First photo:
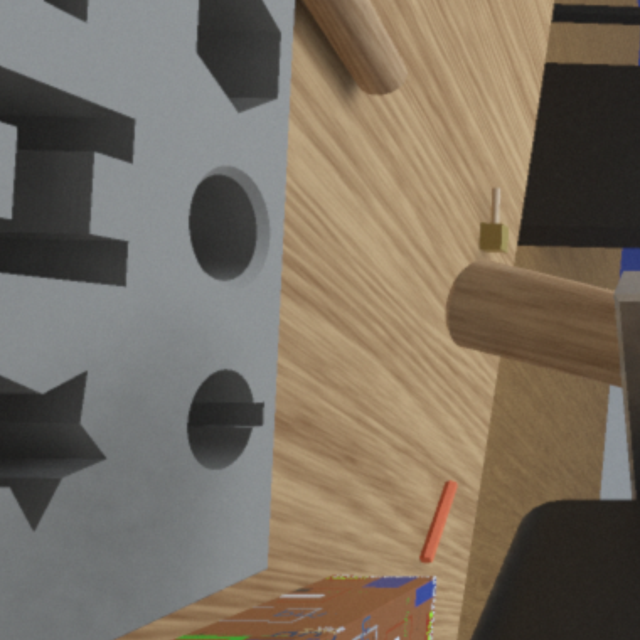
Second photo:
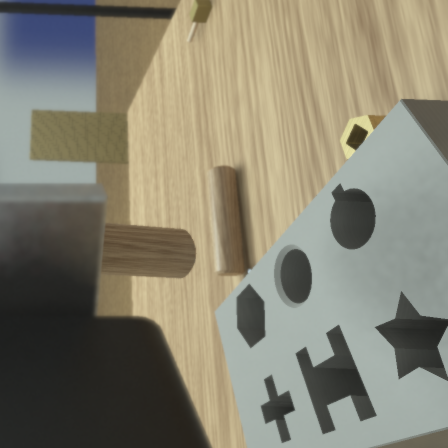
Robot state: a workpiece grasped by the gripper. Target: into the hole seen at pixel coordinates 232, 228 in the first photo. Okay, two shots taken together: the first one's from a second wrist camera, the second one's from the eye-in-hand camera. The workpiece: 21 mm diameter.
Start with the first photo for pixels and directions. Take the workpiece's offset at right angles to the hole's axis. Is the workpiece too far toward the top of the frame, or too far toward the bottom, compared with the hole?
Too far toward the bottom
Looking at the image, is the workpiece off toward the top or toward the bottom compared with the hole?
It's off toward the bottom of the image.
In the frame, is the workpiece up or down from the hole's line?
It's down from the line in the frame.
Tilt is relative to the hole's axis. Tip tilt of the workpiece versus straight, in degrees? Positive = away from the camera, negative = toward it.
+8.2°
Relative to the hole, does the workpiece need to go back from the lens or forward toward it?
Back from the lens, 2 mm.
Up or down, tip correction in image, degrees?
Down 12.0°
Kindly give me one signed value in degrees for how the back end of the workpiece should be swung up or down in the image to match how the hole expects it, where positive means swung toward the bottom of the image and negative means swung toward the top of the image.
-12.0°
